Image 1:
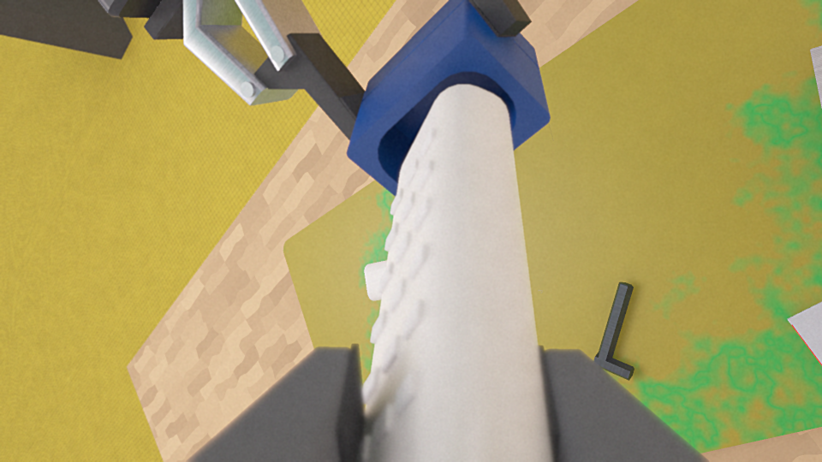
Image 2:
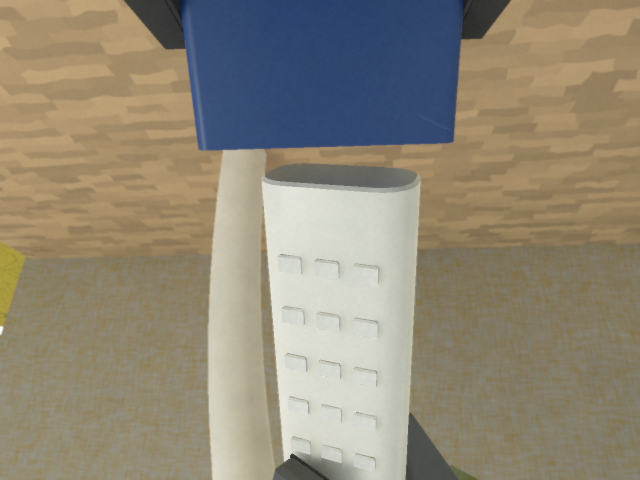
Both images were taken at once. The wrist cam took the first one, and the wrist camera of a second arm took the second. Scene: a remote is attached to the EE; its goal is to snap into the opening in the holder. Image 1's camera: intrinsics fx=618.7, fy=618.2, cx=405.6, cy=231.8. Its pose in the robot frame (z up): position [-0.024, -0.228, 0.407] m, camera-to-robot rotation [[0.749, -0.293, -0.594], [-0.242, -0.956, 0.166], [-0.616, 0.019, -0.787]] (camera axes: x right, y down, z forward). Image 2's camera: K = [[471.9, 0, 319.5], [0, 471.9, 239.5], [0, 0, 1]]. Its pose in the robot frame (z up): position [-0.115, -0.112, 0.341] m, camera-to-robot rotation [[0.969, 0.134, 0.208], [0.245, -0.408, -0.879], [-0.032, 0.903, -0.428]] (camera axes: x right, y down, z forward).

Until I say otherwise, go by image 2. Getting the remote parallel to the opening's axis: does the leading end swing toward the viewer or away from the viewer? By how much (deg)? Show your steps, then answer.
Leading end at (339, 174)
50 mm back along its center line: (342, 378)
If it were straight, that would be at (342, 380)
The difference has a component of 1.4 px away from the viewer
At about 2.69 px/mm, that's 1.4 / 2.69 = 0.5 mm
Its tail end leans asin(0.5 / 50) = 1° that way, so its leading end points toward the viewer
So: Away, 1°
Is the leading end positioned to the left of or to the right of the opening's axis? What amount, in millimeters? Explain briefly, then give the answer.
Leading end at (339, 174), opening at (325, 133)
Gap along the axis ≈ 8.1 mm
Pushed straight in, it lands at (338, 133)
Its miss has a component of 13.8 px to the right
Scale that way ≈ 5.18 px/mm
Offset = 13.8 / 5.18 = 2.7 mm
So: Right, 2.7 mm
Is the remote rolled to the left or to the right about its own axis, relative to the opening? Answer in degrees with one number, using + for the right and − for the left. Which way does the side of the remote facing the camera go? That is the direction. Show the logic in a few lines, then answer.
Across its leading end, its midline runs from (271, 170) to (415, 178)
Matched to the opening, that would run from (264, 176) to (415, 172)
So it's rolled about 20° to the left
So: -20
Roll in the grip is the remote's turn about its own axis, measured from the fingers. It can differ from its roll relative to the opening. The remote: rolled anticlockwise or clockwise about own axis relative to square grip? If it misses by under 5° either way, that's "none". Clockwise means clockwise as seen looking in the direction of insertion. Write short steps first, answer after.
Across its leading end, its midline runs from (271, 170) to (415, 178)
Square in the fingers, that would run from (290, 163) to (400, 187)
So it's rolled about 26° clockwise
So: Clockwise
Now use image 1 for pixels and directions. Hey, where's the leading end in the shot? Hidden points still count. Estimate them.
(452, 147)
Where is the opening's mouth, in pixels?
(444, 136)
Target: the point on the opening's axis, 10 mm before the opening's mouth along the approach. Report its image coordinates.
(443, 158)
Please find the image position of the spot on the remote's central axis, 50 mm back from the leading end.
(448, 300)
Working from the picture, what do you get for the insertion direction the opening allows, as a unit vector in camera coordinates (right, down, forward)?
[0.08, -0.61, 0.79]
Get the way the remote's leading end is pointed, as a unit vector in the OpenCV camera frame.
[0.07, -0.62, 0.79]
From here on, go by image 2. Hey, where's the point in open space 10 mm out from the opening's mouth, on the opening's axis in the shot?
(326, 183)
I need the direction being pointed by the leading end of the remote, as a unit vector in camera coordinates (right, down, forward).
[-0.03, -0.93, -0.38]
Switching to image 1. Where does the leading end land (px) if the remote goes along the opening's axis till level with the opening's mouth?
(453, 130)
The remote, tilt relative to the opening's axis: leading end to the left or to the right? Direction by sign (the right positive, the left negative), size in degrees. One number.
0
